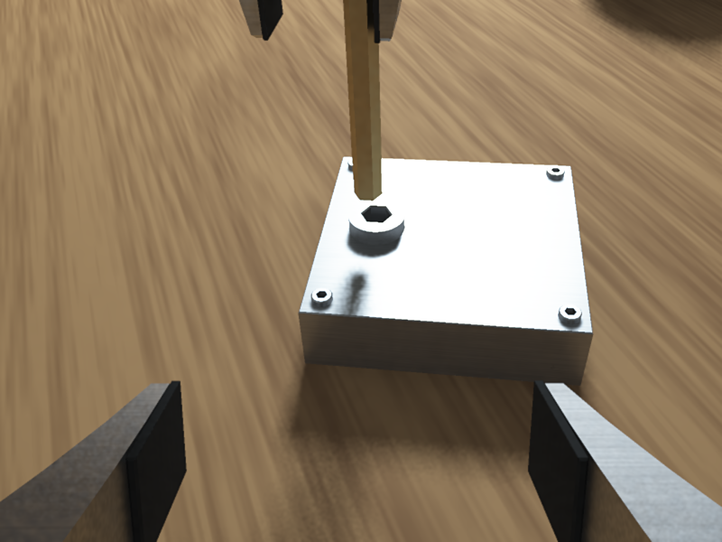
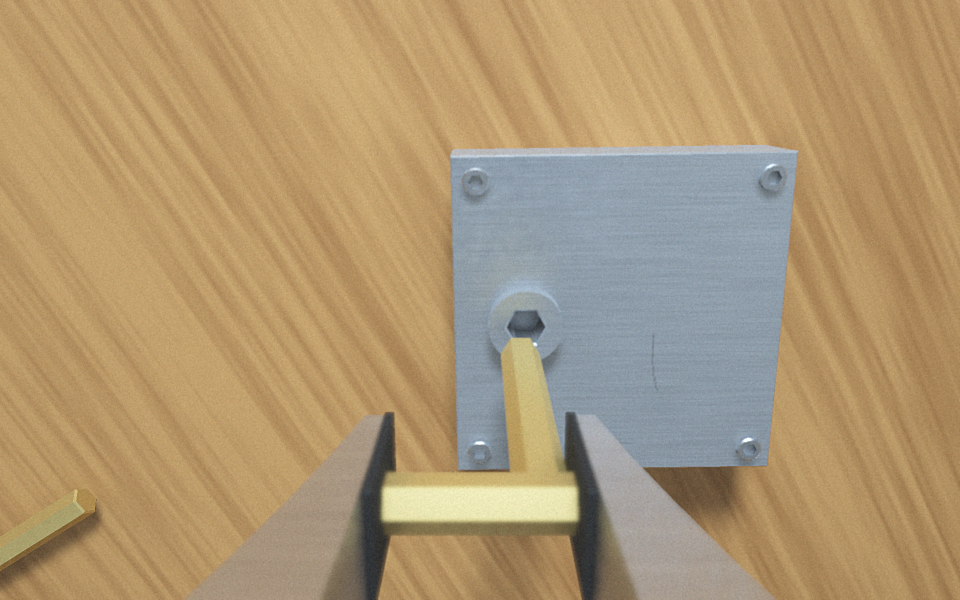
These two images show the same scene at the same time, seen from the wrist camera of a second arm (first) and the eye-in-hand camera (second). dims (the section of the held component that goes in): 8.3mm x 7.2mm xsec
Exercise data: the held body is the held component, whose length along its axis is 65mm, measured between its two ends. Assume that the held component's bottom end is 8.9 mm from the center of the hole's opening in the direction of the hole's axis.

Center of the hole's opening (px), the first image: (376, 213)
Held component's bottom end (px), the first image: (368, 194)
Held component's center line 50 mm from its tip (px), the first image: (361, 23)
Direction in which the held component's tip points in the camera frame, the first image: [0.04, 0.75, 0.66]
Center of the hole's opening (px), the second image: (526, 327)
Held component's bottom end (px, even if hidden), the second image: (520, 353)
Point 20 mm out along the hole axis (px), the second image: (532, 358)
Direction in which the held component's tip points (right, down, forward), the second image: [0.00, -0.27, 0.96]
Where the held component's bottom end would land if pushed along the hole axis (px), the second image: (518, 339)
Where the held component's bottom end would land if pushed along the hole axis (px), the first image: (369, 219)
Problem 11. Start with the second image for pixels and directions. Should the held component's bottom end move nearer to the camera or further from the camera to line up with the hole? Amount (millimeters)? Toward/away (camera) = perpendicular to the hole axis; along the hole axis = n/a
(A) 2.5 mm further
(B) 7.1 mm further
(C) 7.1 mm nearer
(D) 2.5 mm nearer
D
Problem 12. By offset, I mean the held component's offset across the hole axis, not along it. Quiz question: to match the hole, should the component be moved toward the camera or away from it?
Toward it
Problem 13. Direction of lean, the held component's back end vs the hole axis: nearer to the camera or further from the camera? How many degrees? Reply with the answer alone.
0°
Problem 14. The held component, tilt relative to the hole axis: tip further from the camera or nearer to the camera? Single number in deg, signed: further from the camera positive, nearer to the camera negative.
0
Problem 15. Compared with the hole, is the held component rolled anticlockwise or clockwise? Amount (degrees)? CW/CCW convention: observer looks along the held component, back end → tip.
Clockwise, 1°
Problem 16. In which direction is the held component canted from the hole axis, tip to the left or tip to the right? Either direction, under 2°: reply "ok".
ok
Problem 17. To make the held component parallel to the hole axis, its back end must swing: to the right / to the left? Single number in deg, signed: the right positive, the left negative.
0
